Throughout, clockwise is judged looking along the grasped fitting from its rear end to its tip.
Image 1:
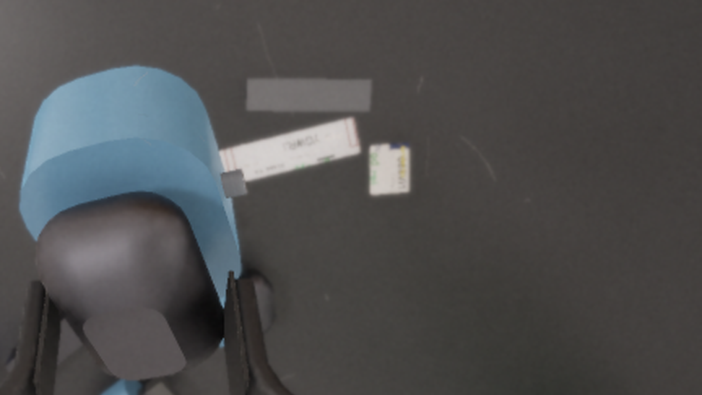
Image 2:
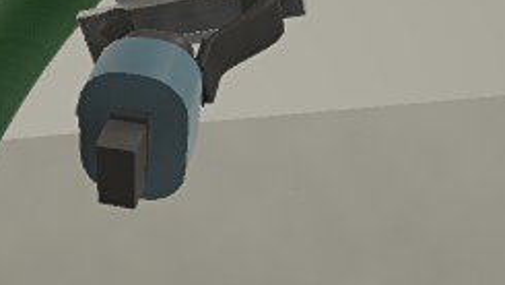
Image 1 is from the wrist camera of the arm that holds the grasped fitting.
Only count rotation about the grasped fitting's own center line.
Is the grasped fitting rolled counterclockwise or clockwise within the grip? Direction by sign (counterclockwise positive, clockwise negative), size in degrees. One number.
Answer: 17.7

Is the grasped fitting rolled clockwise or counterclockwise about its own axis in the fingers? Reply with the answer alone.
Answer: Counterclockwise
